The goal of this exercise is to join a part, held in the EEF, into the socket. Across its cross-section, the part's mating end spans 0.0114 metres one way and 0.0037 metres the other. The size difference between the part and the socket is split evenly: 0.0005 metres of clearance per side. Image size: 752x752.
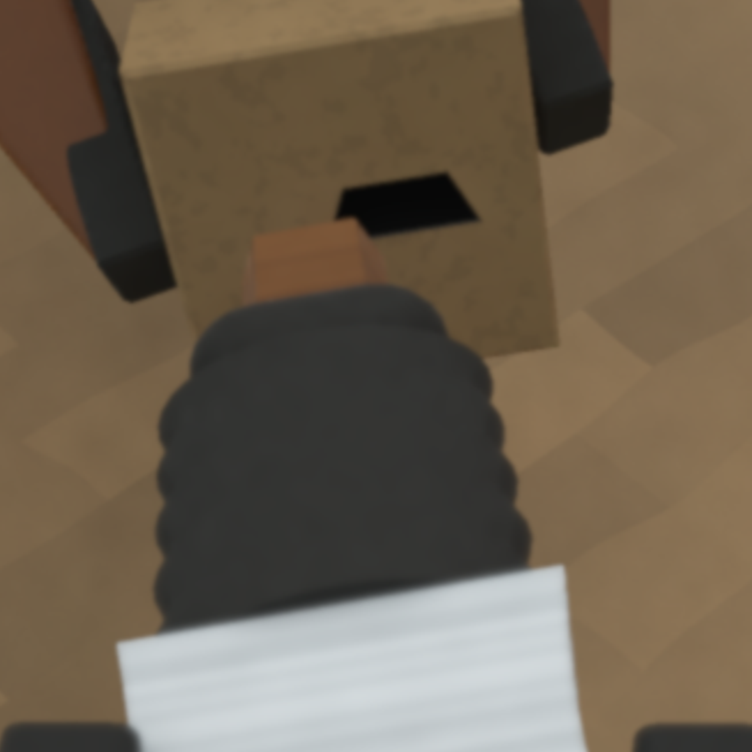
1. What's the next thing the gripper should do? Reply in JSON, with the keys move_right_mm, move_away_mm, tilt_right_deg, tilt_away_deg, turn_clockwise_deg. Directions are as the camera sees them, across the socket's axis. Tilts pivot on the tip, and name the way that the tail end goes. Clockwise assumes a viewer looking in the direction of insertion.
{"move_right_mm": 7.6, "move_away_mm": 2.2, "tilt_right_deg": -3, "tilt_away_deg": -2, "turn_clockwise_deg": -1}
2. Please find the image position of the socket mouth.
(399, 207)
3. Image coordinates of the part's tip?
(308, 246)
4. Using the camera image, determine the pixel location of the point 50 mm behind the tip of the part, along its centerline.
(356, 684)
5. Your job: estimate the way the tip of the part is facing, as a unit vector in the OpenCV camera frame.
[-0.11, -0.63, 0.77]
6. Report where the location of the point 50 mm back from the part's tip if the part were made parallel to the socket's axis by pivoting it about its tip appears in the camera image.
(307, 667)
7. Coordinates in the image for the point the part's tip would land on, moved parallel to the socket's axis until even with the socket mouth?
(308, 186)
